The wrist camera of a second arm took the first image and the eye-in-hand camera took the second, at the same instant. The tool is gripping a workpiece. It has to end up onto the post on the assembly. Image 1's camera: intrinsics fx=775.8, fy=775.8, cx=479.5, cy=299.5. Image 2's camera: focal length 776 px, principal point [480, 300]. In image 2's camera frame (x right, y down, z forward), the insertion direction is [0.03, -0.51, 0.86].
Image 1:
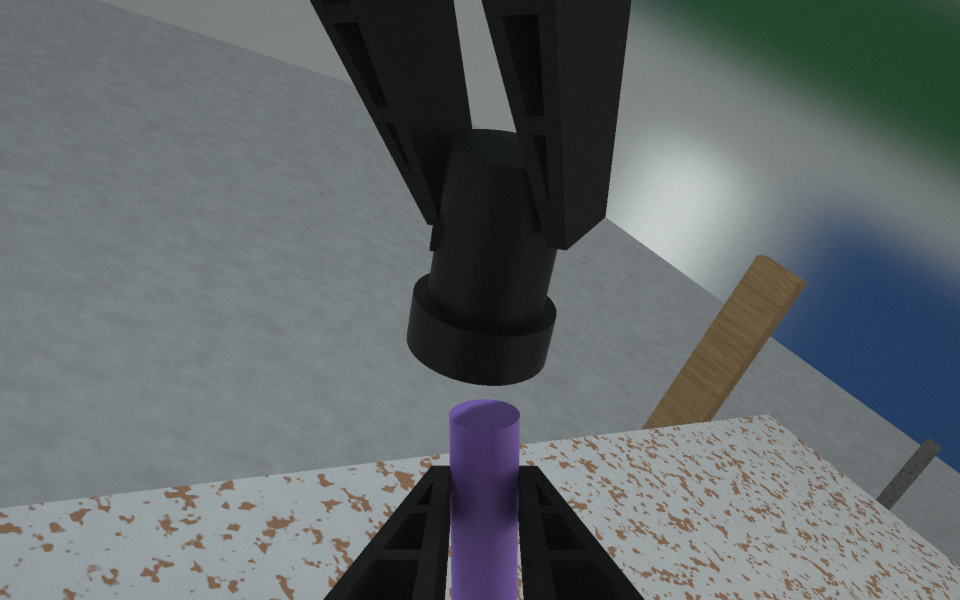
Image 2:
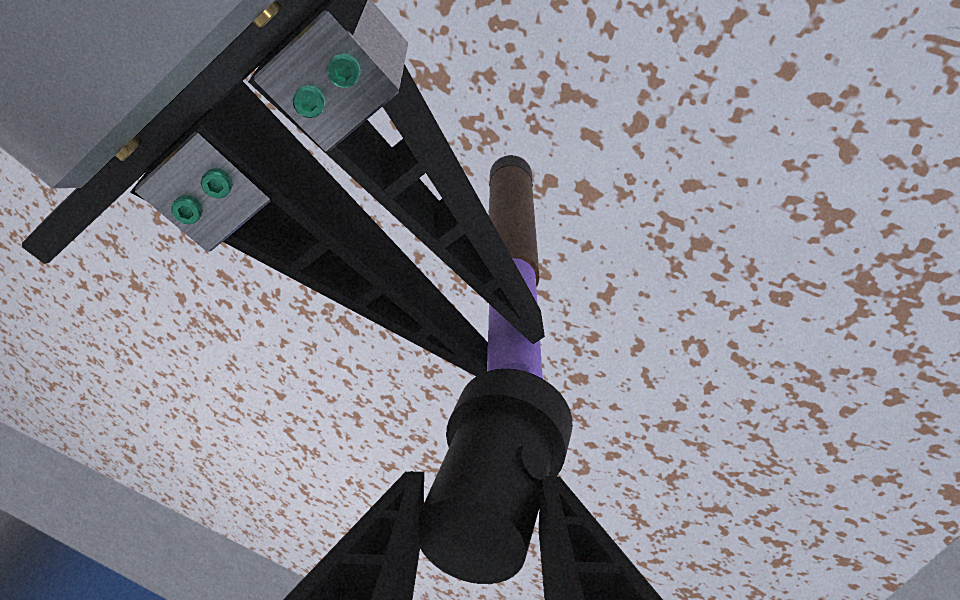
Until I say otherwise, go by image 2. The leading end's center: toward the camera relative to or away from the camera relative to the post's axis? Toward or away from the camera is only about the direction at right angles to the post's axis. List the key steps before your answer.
Image 2: leading end at [515, 416], post at [514, 386]
Image 1: leading end at [476, 347], post at [484, 414]
Let g be the gap along the axis, d the offset away from image 2's camera, and s the offset to the right in image 2
s ≈ -0.1 mm
In image 2 it looks 5.8 mm out along the axis: 0.6 g + 0.8 d = 5.8
In image 1 it looks 10.6 mm out along the axis: 0.9 g + 0.35 d + 0.26 s = 10.6
Solving: g = 12.7 mm, d = -2.3 mm
Answer: Toward
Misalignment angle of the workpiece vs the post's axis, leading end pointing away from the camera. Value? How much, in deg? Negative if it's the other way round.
1
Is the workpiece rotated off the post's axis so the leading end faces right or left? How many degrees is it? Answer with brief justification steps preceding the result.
Leading end at [515, 416]
30 mm back along its center line: [474, 529]
If it were straight, that would be at [517, 536]
The difference has a component of 42.8 px left
At about 6.23 px/mm, that's 42.8 / 6.23 = 6.9 mm
Its back end leans asin(6.9 / 30) = 13° that way, so its leading end points right
Answer: 13° right
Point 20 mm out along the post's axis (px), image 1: [484, 300]
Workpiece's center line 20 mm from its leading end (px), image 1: [498, 232]
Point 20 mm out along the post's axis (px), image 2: [516, 451]
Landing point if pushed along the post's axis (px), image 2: [514, 377]
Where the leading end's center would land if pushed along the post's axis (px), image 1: [476, 419]
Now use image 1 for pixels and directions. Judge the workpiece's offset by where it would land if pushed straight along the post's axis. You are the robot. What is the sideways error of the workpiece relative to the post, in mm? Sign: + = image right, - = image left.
-1.4 mm
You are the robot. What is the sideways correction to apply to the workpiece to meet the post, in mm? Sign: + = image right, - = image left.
+1.4 mm
